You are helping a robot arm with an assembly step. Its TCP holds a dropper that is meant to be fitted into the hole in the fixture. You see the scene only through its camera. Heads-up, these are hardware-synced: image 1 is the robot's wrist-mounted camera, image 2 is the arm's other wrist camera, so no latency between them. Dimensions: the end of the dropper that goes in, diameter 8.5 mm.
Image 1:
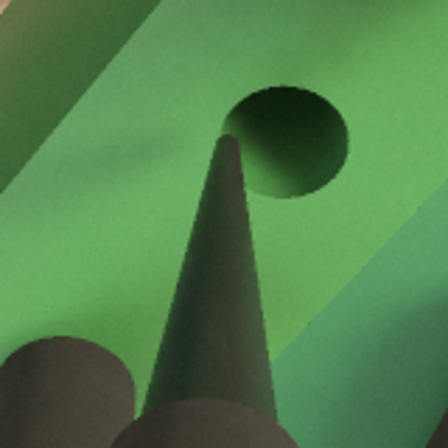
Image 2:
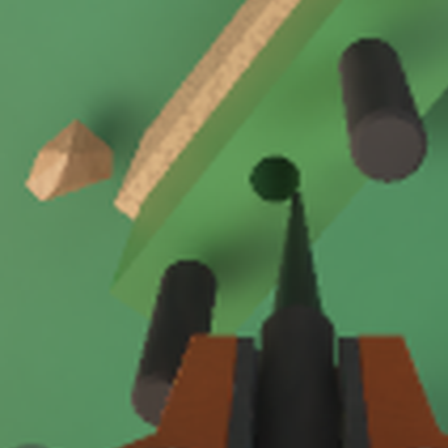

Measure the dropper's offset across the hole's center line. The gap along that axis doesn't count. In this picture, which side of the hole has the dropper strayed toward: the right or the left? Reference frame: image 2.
It has strayed toward the right.

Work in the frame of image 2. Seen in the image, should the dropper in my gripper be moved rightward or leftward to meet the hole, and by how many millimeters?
Leftward, 4 mm

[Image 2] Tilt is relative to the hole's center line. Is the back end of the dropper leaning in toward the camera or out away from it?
away

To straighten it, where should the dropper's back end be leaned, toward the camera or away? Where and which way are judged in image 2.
It should be leaned toward the camera.

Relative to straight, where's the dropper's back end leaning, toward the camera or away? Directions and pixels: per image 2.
It's leaning away from the camera.

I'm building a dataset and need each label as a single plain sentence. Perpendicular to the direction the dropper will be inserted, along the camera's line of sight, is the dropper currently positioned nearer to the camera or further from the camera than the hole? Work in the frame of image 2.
It is positioned further from the camera.

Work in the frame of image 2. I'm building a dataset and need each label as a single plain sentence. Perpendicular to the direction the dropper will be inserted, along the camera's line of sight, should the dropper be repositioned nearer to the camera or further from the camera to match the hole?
It should be repositioned nearer to the camera.

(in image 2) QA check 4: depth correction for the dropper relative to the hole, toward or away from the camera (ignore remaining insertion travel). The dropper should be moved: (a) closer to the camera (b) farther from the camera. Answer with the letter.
a
